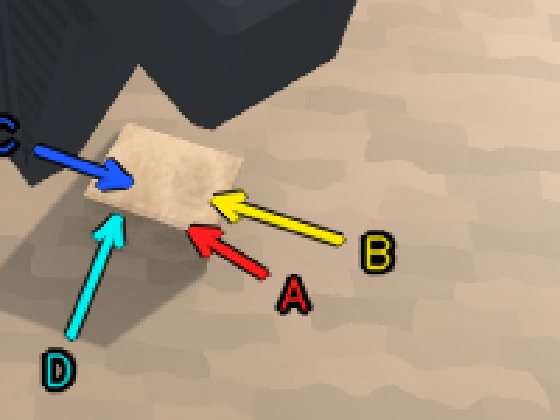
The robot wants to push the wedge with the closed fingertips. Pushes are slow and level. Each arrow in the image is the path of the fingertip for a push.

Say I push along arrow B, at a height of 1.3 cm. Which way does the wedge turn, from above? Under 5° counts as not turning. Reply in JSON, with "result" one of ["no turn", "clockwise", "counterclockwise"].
{"result": "no turn"}
